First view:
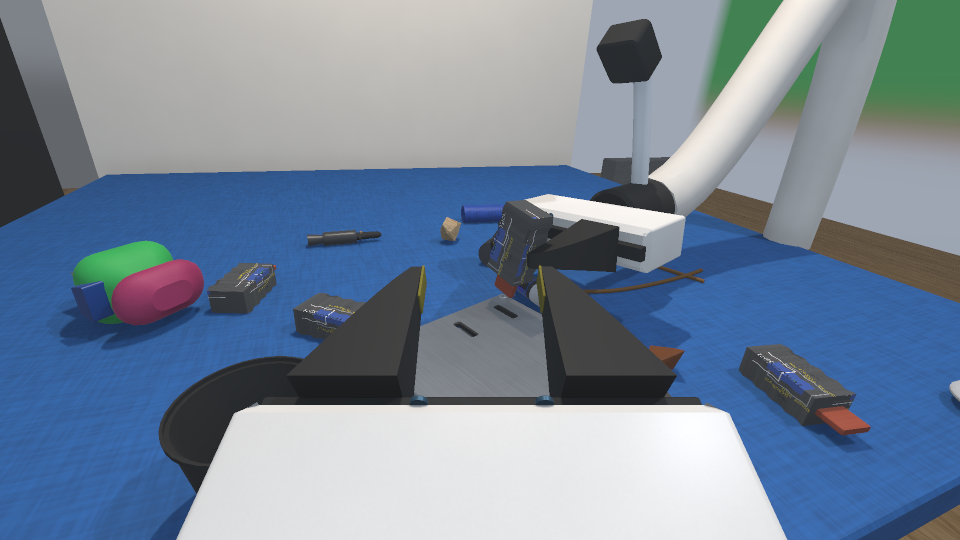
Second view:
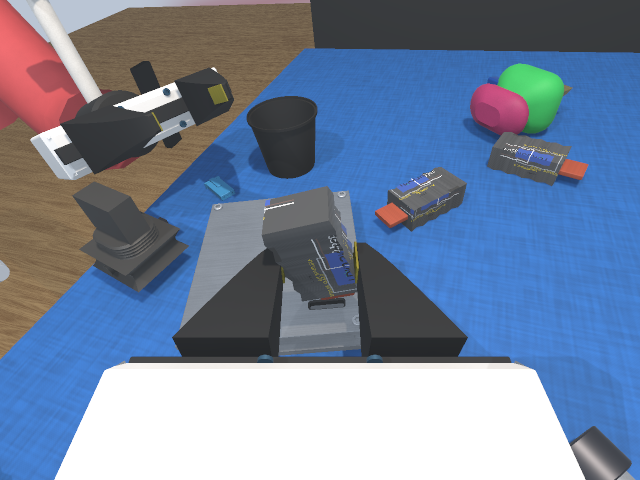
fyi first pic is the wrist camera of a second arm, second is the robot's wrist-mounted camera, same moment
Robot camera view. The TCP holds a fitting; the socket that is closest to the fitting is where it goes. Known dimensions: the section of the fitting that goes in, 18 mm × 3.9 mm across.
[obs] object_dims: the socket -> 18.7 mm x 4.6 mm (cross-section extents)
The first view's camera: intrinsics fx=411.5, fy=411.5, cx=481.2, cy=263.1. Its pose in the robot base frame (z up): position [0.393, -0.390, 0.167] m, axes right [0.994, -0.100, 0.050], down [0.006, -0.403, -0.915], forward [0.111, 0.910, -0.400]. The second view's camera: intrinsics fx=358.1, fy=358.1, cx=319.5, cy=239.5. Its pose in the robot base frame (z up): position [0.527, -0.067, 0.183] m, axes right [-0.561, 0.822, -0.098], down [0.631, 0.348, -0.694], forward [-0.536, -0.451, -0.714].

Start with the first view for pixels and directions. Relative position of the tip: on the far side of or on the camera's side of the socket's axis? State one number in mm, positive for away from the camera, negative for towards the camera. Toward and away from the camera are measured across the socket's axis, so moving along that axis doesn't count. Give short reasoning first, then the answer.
The first view: tip at (503, 291), socket at (505, 311)
The second view: tip at (337, 294), socket at (326, 303)
Let g be the gap along the axis, d the offset away from the first view's camera, and s the offset to the right in the first view
s ≈ -2.5 mm
In the first view it looks 14.2 mm out along the axis: 0.87 g + 0.5 d = 14.2
In the second view it looks 3.8 mm out along the axis: 0.56 g - 0.65 d - 0.51 s = 3.8
Solving: g = 12.4 mm, d = 6.8 mm
Final answer: 6.8
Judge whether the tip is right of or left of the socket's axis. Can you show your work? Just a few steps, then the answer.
Tip at (503, 291), socket at (505, 311)
Gap along the axis ≈ 12.4 mm
Pushed straight in, it lands at (502, 306)
Its miss has a component of 3.5 px left
Scale that way ≈ 1.39 px/mm
Offset = 3.5 / 1.39 = 2.5 mm
Final answer: left
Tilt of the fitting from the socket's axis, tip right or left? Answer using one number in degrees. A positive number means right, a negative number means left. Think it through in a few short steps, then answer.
Tip at (503, 291)
50 mm back along its center line: (523, 229)
If it were straight, that would be at (509, 224)
The difference has a component of 14.6 px right
At about 1.52 px/mm, that's 14.6 / 1.52 = 9.6 mm
Its top leans asin(9.6 / 50) = 11° that way, so its tip points left
Final answer: -11
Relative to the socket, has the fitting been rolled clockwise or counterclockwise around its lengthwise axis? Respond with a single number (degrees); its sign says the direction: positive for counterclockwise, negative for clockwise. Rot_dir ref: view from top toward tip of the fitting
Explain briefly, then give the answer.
Across its tip, its midline runs from (496, 284) to (511, 297)
Matched to the socket, that would run from (495, 284) to (511, 297)
So it's rolled about 2° clockwise
Final answer: -2
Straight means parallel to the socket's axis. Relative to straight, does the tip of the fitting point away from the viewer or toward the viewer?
away
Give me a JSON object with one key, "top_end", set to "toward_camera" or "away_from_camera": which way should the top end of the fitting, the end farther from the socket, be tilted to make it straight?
{"top_end": "away_from_camera"}
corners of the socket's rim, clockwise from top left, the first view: (494, 307), (498, 305), (517, 315), (512, 317)
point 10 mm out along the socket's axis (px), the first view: (506, 299)
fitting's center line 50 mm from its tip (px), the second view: (307, 233)
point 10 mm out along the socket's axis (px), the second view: (325, 293)
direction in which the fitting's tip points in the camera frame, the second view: [0.29, 0.61, 0.74]
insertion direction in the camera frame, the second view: [0.10, 0.69, 0.71]
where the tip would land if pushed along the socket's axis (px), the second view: (339, 308)
